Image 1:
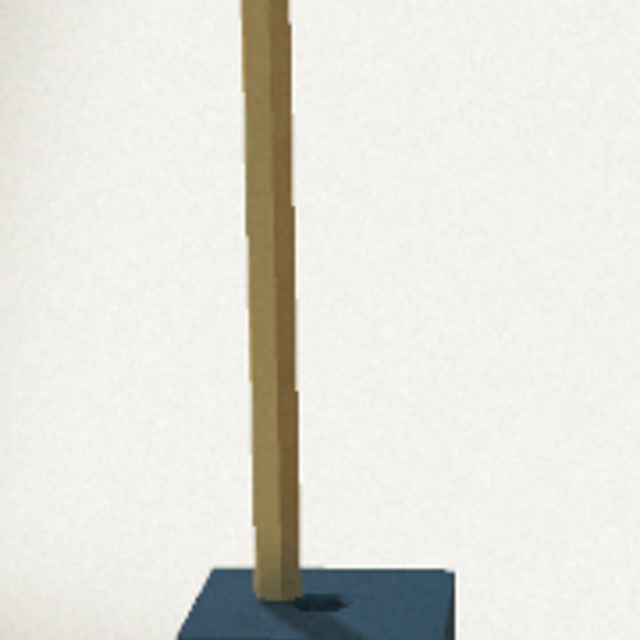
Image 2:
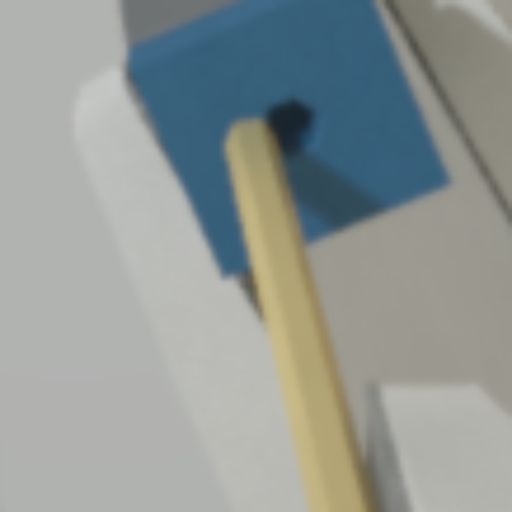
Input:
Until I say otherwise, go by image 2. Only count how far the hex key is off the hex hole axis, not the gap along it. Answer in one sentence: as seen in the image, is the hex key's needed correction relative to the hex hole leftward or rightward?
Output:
Its needed correction is rightward.
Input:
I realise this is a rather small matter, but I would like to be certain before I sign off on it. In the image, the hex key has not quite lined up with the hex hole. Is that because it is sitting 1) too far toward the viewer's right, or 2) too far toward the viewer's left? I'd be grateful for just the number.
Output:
2
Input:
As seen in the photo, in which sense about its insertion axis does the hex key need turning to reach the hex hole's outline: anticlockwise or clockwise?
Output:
anticlockwise
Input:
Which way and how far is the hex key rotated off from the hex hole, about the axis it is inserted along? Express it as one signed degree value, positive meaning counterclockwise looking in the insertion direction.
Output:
-15.4°
